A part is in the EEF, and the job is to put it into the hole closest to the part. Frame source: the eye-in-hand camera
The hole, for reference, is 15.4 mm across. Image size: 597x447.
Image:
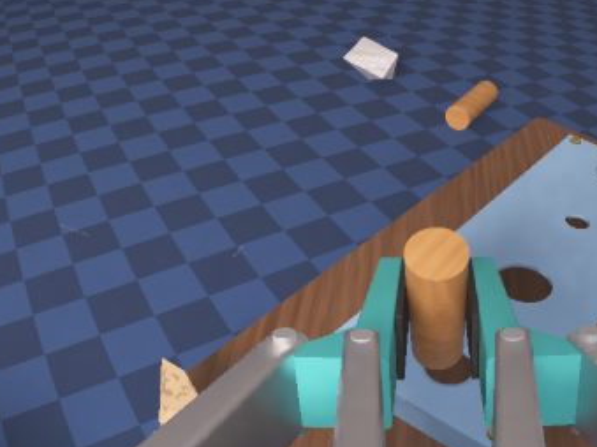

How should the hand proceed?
Swing the part's rear end 4.1 deg to the right and 16.0 deg further from the camera, pivoting on its tip. Move the part 4.1 mm to the right and 8.0 mm further from the camera. Then slide it straight in.
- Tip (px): (437, 346)
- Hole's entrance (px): (448, 364)
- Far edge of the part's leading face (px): (440, 324)
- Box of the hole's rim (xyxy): [423, 345, 473, 383]
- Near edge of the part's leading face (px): (434, 369)
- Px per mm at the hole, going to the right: 3.3
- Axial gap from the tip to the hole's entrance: 15.4 mm
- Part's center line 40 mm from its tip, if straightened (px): (454, 234)
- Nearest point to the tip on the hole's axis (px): (454, 329)
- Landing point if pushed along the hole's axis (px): (432, 381)
